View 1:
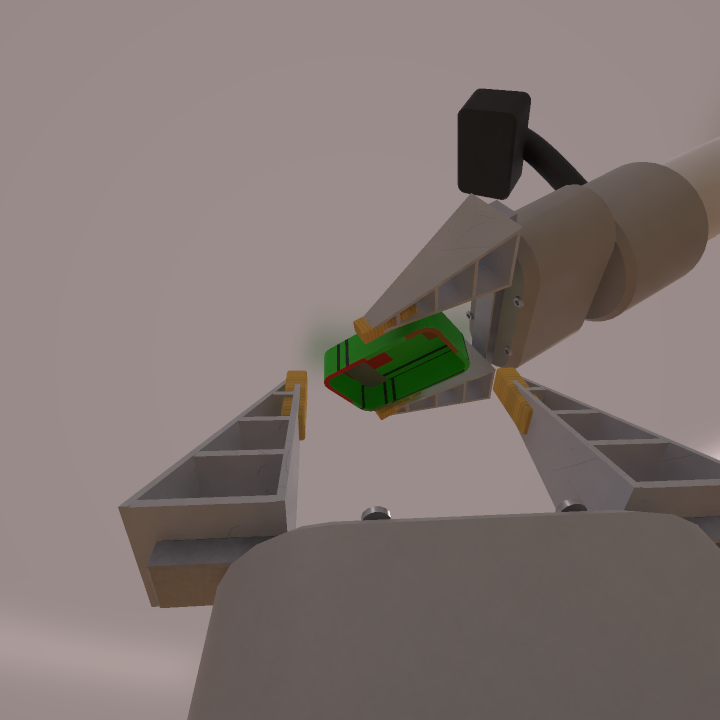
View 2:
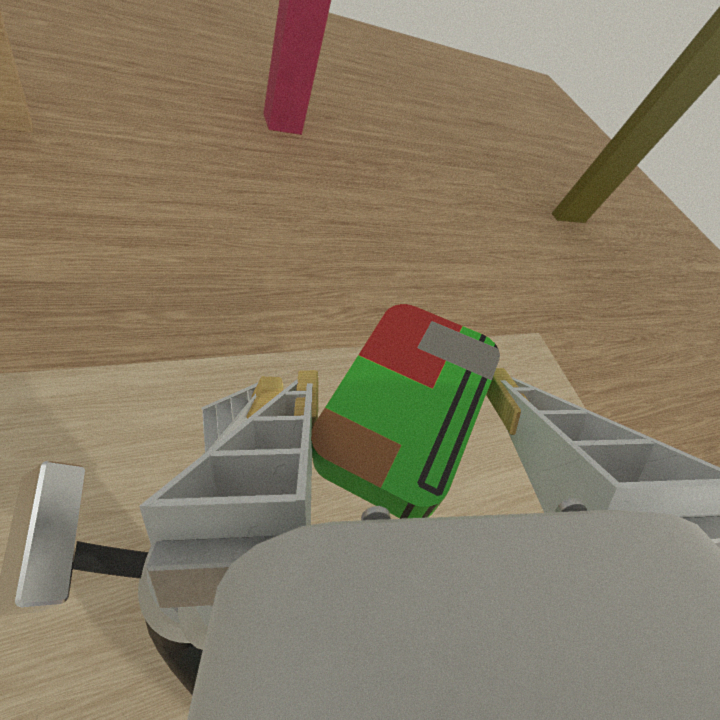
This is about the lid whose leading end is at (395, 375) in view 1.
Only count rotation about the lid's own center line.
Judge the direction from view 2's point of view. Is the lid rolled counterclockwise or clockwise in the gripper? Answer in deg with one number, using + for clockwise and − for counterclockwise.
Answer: 30

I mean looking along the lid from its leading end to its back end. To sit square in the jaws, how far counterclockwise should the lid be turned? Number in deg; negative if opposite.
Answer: -30

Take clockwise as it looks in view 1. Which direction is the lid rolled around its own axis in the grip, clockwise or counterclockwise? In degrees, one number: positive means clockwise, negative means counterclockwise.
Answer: -30

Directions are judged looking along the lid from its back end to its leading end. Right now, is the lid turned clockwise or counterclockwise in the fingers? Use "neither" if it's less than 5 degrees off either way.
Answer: clockwise
